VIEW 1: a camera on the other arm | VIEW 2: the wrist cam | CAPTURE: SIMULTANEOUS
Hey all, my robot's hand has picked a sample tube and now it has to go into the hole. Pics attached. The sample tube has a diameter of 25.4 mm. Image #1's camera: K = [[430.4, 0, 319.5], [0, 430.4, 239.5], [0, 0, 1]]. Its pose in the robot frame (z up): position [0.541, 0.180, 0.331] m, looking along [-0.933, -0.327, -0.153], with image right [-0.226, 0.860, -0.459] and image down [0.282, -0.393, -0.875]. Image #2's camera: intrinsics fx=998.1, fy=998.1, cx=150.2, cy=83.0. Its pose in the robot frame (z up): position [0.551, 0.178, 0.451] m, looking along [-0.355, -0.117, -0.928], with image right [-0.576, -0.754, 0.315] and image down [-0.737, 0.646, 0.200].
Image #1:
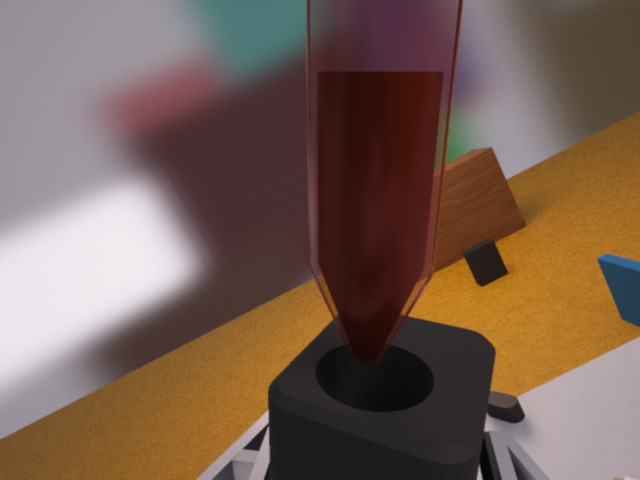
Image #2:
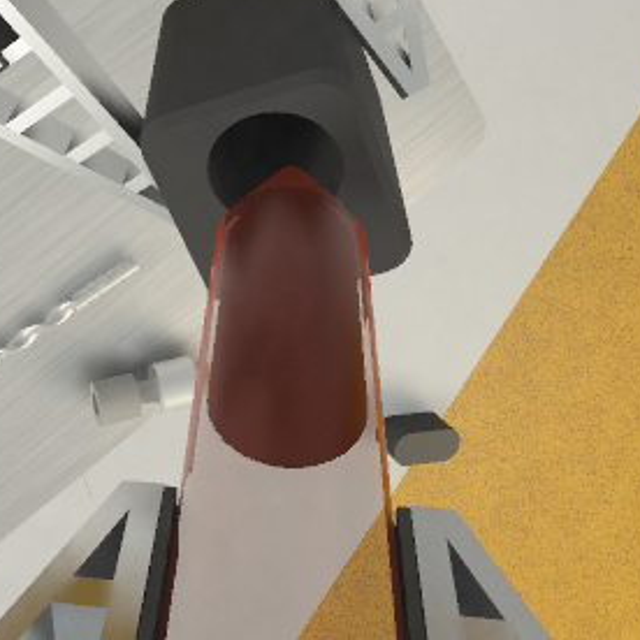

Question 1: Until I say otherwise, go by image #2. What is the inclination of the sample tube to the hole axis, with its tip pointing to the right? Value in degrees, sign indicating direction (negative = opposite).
2.5
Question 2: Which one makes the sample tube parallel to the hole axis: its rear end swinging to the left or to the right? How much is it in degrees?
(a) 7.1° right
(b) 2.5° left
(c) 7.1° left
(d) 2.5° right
d
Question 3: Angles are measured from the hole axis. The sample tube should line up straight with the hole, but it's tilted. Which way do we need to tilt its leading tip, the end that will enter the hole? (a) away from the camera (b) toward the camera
b
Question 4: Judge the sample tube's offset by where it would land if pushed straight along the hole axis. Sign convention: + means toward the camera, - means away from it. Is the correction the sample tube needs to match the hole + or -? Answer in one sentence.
The correction is +.
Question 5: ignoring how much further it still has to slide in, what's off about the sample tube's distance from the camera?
it's too far
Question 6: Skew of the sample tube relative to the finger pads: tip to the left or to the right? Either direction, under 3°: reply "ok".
ok
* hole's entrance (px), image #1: [373, 372]
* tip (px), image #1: [365, 356]
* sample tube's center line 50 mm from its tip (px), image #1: [376, 129]
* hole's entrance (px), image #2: [274, 170]
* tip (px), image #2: [291, 180]
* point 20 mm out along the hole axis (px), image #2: [277, 235]
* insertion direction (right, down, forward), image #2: [0.09, -0.49, 0.87]
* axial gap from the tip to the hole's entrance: 2 mm
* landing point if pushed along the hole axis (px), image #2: [291, 174]
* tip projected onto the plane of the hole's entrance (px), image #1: [365, 364]
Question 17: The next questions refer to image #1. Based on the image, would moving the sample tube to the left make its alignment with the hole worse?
Yes
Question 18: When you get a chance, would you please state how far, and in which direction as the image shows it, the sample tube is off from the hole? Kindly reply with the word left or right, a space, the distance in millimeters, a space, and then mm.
left 2 mm
